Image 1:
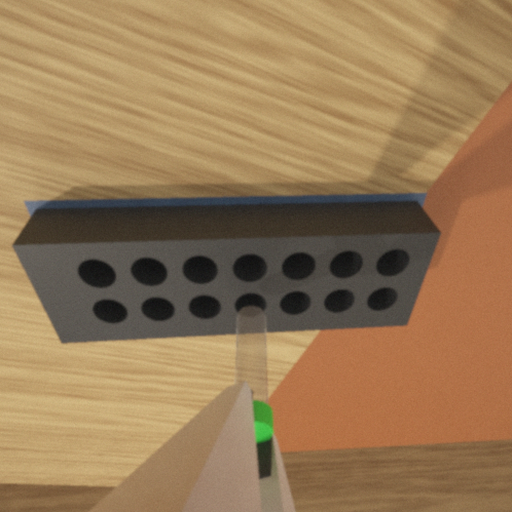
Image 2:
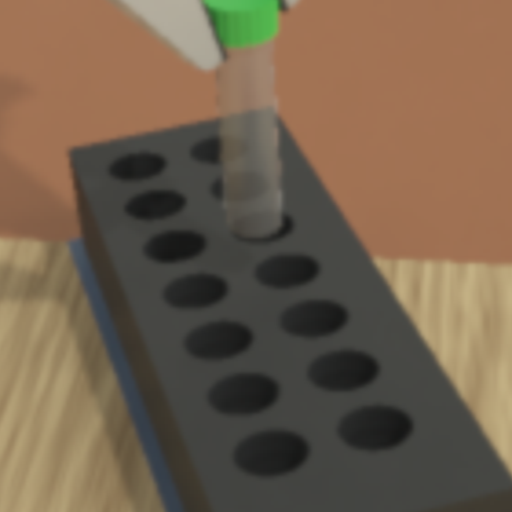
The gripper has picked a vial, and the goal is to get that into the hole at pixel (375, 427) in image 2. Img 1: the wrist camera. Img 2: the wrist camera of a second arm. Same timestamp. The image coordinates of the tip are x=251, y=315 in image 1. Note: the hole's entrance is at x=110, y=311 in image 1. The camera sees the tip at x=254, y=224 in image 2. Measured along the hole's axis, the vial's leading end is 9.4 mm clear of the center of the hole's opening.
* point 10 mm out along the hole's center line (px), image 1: x=103, y=334
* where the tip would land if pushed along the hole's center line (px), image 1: x=249, y=295
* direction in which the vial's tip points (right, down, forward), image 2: [0.05, 0.86, 0.51]

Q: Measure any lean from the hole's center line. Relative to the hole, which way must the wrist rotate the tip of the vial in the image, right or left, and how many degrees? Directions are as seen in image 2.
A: Right, 2 degrees

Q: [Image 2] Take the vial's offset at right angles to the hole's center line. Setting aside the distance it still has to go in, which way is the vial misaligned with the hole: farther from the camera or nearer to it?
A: Farther

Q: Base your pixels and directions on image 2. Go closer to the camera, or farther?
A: Closer.
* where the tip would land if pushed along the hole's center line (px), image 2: x=260, y=277
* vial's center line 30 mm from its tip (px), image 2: x=243, y=49
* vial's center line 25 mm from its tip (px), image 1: x=251, y=384

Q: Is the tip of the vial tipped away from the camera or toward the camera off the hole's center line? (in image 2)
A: away
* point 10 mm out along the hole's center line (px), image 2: x=370, y=365
